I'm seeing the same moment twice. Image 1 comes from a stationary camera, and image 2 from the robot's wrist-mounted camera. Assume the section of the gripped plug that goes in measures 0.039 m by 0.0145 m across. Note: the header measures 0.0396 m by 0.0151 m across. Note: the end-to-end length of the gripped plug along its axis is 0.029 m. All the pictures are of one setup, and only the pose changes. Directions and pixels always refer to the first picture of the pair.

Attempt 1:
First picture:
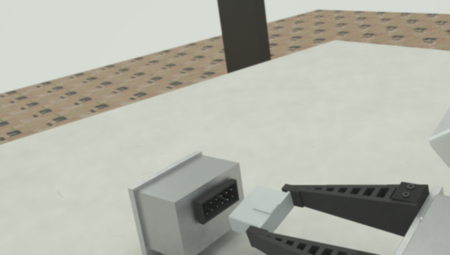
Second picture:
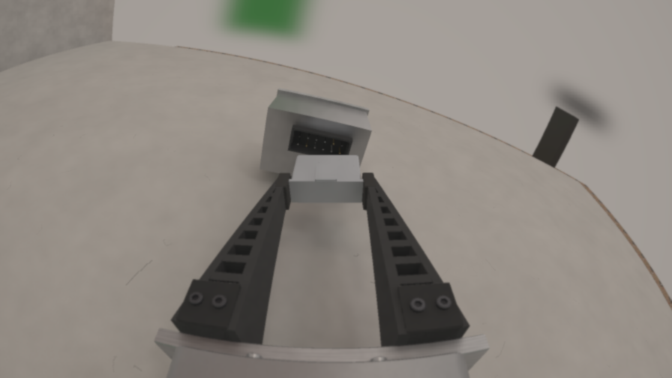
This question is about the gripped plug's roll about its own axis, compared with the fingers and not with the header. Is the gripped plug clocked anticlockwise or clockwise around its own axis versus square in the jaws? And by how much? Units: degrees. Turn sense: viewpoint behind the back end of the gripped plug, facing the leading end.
0 deg
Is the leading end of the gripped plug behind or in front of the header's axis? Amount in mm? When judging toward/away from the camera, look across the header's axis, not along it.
8.0 mm behind
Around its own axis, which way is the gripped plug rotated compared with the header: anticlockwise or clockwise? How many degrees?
14 deg anticlockwise
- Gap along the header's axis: 17.6 mm

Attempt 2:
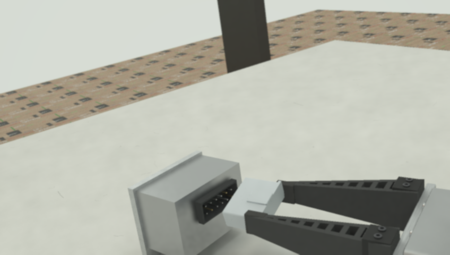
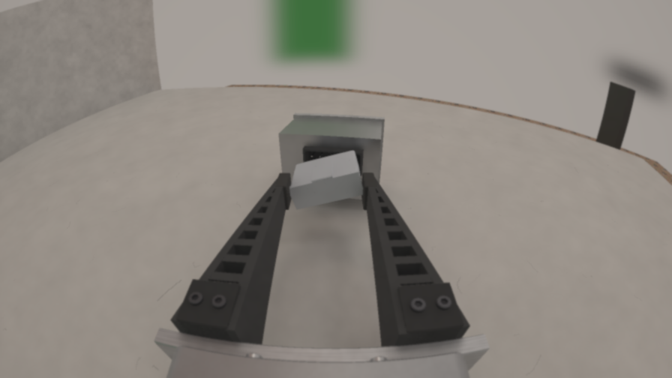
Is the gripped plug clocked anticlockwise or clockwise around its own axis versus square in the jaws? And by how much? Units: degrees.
15 deg anticlockwise
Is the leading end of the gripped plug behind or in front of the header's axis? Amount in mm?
2.6 mm in front
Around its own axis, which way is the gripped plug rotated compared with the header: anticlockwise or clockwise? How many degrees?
15 deg anticlockwise
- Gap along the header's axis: 16.2 mm

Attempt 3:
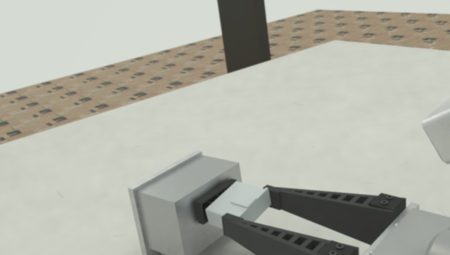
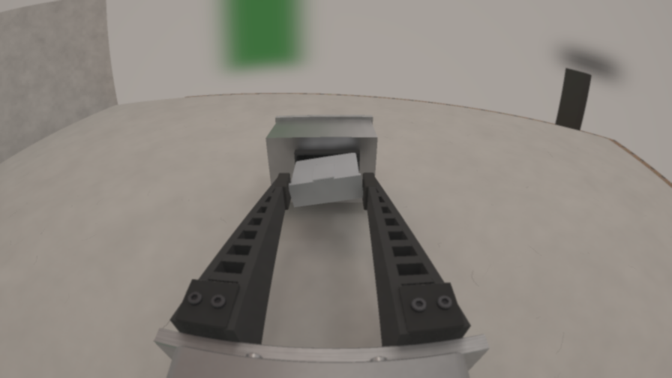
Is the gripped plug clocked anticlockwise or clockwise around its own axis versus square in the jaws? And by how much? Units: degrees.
9 deg anticlockwise
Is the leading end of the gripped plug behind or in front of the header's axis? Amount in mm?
0.1 mm in front
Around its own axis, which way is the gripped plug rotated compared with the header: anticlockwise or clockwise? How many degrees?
9 deg anticlockwise
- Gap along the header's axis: 2.4 mm
